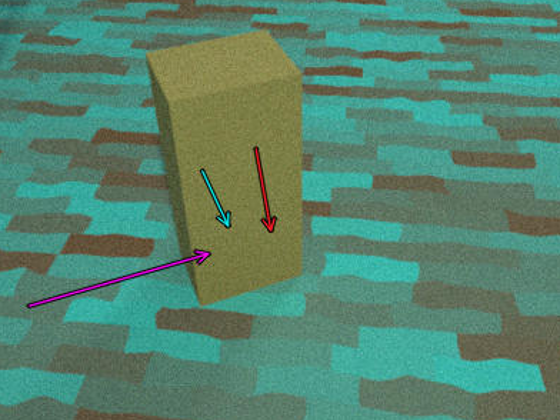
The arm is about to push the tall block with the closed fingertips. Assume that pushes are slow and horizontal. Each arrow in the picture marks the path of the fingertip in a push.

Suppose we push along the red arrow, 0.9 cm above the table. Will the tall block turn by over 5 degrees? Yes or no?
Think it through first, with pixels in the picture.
The push goes from (256, 148) to (270, 230).
In the picture, it goes mostly down.
The center of mass is at (231, 175). Projected to the push's height, it's at (237, 241).
The push's line passes right of the center of mass.
Pushing down, right of the center of mass, turns it clockwise.
Answer: Yes
